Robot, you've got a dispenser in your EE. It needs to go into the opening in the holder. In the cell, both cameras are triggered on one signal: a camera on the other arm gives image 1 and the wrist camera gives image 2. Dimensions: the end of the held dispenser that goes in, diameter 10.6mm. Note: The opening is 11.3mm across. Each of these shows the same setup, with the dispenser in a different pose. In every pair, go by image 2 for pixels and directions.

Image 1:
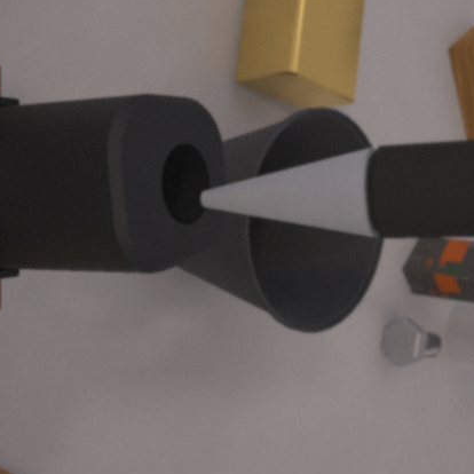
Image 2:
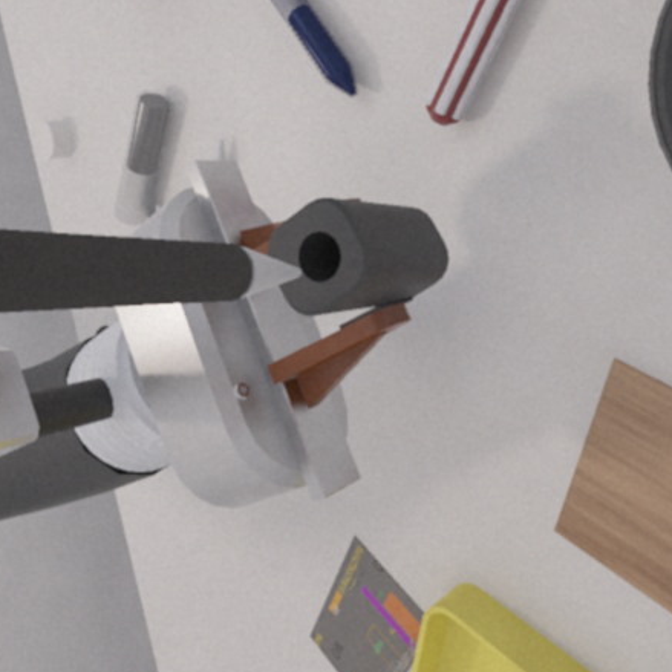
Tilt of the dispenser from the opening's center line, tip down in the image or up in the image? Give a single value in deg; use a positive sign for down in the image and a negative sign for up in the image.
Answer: 2
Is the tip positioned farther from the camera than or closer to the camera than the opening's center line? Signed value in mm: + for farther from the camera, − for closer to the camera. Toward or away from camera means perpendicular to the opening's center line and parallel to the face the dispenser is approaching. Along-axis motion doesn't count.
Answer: 3
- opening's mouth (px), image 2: [319, 256]

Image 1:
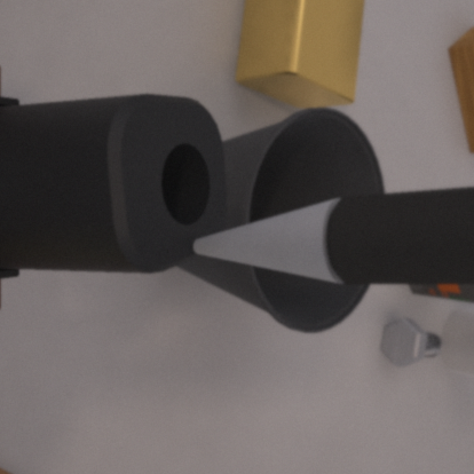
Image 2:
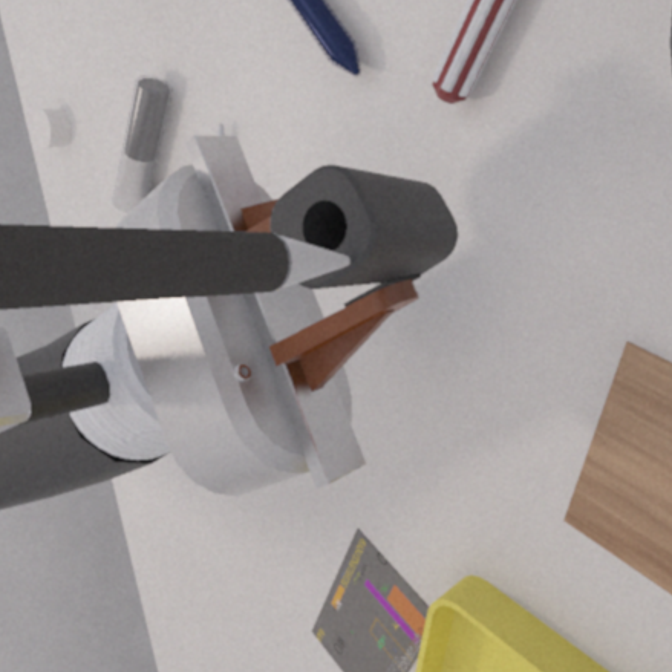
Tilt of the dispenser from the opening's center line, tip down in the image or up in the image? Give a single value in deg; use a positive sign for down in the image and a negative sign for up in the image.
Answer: 0
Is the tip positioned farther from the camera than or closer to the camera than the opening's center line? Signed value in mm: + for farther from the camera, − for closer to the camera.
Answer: -6
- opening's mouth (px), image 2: [324, 226]
